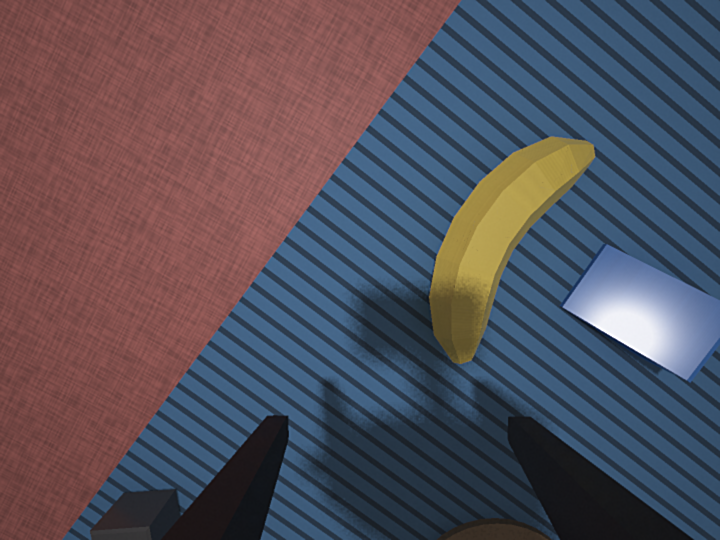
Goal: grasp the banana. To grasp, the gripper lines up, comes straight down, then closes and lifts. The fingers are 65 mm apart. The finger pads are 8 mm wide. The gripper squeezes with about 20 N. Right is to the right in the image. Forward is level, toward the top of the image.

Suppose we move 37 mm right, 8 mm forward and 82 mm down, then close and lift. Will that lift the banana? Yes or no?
Yes
